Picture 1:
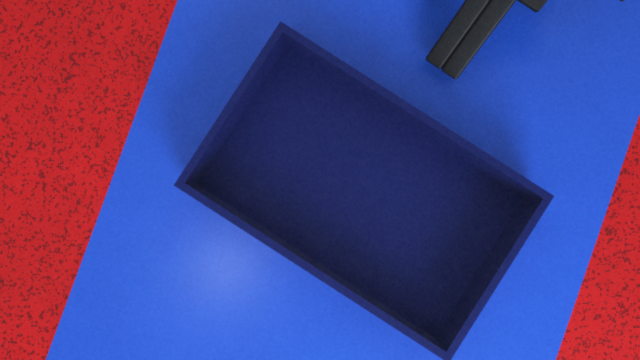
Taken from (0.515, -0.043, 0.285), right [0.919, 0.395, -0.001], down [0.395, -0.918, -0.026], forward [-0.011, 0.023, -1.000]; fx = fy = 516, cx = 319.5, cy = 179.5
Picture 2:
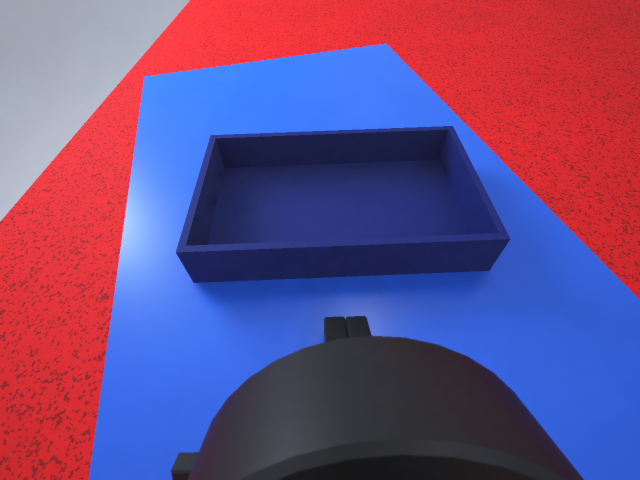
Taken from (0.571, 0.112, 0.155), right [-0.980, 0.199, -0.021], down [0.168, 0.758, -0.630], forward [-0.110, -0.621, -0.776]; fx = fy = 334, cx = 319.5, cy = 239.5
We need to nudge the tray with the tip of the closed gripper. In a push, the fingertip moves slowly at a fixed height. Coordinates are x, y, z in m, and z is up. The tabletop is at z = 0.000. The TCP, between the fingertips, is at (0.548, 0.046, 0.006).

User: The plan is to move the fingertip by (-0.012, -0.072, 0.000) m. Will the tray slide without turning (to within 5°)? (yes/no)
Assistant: yes

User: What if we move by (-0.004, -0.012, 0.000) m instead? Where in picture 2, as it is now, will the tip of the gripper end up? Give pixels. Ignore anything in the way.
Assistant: (348, 301)
